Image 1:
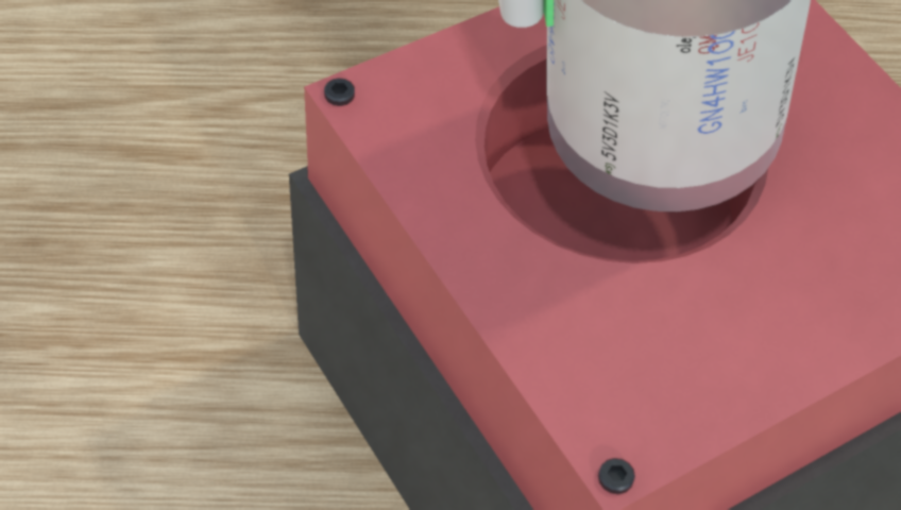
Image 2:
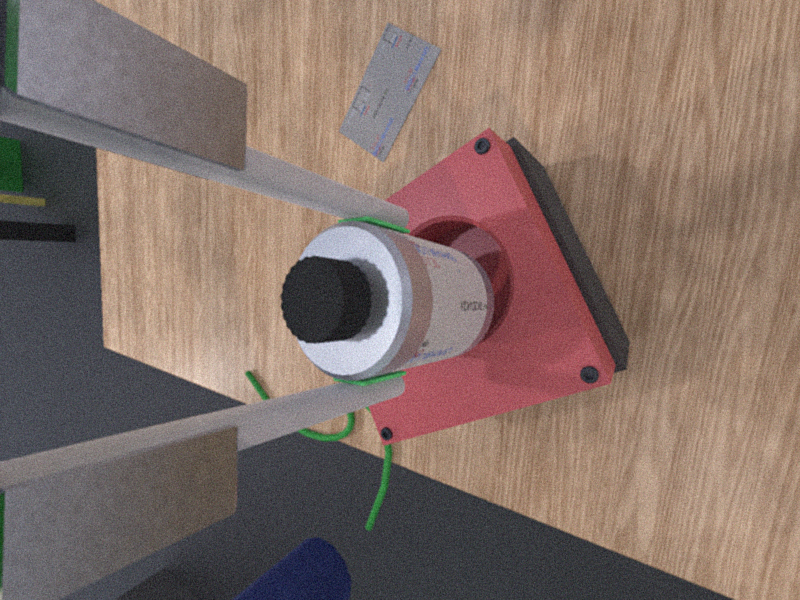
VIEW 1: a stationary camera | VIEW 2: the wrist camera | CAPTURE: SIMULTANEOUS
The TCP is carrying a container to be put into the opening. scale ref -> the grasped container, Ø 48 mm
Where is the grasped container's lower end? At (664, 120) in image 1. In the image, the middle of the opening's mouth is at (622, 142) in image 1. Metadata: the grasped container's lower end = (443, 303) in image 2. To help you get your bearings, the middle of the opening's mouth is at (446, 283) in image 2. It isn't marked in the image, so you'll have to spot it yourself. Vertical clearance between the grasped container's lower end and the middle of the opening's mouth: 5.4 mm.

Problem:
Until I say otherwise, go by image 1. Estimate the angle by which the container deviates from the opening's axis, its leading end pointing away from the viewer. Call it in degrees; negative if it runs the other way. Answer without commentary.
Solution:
3.6

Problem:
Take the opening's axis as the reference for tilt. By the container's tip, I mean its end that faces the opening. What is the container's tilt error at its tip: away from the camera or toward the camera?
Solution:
The tip is off by 3.6° away from the camera.

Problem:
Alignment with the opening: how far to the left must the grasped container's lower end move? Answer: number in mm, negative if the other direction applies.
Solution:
7.6

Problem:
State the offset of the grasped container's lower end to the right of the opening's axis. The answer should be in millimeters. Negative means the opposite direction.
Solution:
7.6

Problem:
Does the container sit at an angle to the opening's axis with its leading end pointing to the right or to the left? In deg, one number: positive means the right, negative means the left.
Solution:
4.8

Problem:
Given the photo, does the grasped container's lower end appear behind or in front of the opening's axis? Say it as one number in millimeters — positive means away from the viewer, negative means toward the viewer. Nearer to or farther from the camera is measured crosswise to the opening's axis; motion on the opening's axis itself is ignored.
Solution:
3.5

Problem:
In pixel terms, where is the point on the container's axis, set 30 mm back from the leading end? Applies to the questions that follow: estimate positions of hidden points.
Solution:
(674, 23)

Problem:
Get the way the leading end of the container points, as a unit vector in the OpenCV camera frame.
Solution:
[0.05, 0.54, 0.84]

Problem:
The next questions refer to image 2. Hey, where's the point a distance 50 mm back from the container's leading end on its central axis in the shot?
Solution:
(375, 301)

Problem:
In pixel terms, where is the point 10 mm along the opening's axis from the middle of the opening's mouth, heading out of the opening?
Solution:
(436, 284)

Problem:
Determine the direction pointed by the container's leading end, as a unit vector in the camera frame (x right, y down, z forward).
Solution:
[0.54, 0.02, 0.84]

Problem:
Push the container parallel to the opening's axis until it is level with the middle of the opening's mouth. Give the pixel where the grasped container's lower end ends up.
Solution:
(448, 301)

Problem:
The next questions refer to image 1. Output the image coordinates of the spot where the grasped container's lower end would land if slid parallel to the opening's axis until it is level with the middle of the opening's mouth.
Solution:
(660, 137)

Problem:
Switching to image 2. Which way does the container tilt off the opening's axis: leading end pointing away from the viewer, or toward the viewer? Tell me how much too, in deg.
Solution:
toward, 0.8 degrees

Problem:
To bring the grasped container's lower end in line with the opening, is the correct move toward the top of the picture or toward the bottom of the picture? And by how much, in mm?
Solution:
up, 8.3 mm

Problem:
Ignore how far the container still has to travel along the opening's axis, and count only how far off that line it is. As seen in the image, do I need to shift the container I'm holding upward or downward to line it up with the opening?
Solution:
upward
